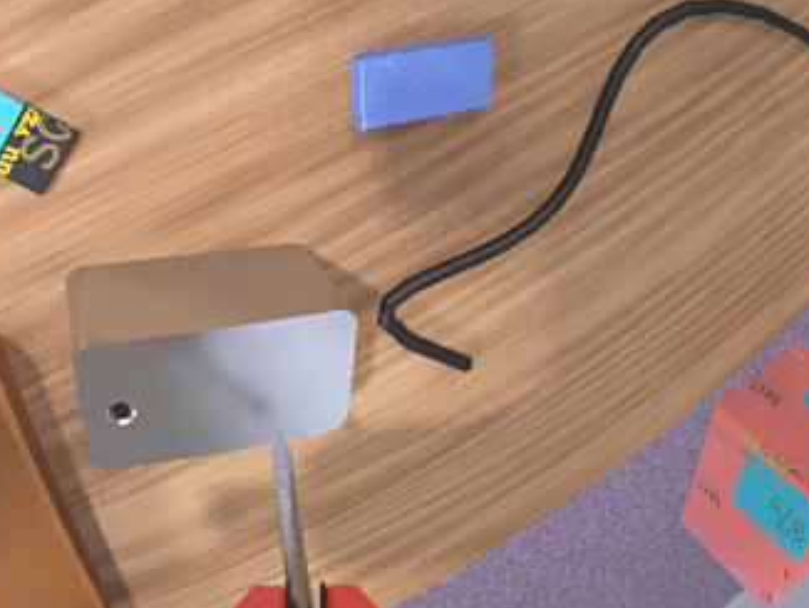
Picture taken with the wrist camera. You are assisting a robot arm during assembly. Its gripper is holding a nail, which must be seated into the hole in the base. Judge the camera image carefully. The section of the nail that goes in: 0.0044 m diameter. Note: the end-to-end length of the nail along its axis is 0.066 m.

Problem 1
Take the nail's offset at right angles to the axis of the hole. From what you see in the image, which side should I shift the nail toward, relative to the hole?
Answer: The left
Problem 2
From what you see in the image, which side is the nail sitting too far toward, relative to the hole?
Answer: The right
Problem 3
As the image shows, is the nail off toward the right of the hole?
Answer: Yes
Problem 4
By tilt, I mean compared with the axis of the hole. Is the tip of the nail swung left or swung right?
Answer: It's swung right.
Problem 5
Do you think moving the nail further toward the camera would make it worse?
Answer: No
